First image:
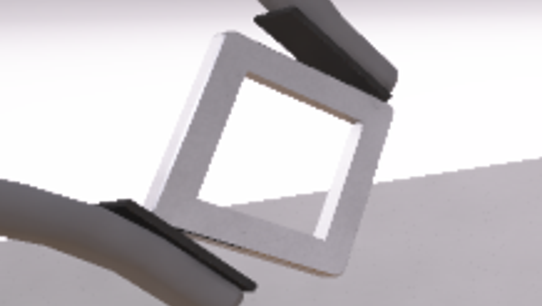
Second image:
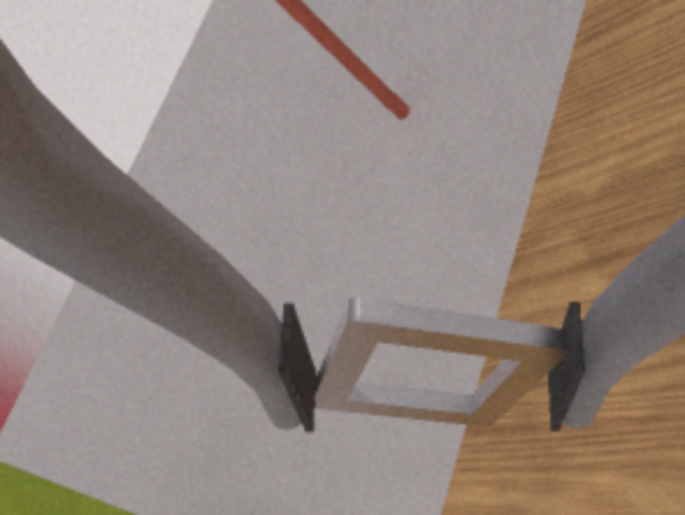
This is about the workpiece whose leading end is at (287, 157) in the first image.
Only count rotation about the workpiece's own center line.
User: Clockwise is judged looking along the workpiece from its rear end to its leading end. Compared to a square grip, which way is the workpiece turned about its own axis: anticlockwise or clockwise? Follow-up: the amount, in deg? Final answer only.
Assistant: 17° clockwise

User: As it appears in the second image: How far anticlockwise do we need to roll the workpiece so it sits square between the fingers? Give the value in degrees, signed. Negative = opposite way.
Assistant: 17

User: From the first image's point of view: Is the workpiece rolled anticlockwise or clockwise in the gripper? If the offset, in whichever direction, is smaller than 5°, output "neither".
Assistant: Anticlockwise

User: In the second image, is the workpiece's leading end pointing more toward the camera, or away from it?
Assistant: Away

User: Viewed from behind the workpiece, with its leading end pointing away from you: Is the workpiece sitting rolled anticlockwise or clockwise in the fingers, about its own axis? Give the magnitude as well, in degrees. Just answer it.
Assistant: 17° clockwise
